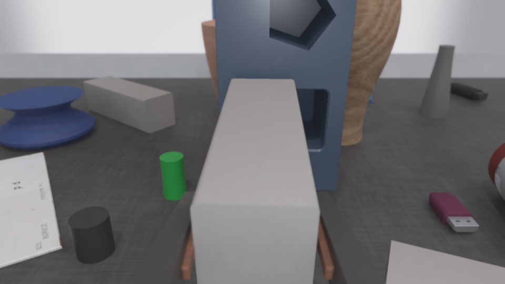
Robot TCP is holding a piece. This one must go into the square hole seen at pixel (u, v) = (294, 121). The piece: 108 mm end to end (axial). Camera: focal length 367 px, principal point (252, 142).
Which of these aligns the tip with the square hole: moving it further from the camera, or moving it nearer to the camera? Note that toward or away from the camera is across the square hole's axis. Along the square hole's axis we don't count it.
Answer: further
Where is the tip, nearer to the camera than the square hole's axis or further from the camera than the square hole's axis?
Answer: nearer
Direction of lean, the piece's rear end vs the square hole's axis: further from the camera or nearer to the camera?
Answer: further
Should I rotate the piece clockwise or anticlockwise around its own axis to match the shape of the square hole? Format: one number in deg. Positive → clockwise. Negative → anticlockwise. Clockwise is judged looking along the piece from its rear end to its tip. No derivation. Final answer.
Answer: 0
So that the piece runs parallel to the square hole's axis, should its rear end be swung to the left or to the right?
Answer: right
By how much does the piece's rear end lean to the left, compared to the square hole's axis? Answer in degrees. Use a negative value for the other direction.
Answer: 2
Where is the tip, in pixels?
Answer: (262, 108)
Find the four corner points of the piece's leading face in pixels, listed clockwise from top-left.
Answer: (230, 78), (294, 79), (291, 137), (232, 136)
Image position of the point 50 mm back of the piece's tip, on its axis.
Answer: (259, 153)
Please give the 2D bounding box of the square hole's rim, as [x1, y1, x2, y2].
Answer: [262, 90, 329, 150]
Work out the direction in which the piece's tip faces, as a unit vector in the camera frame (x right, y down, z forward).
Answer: [0.04, -0.45, 0.89]
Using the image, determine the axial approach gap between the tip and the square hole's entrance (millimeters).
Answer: 9.4 mm
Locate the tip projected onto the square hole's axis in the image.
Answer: (295, 127)
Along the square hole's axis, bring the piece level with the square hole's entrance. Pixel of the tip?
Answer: (261, 103)
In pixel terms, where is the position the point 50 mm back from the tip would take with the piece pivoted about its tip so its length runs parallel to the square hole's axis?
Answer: (263, 148)
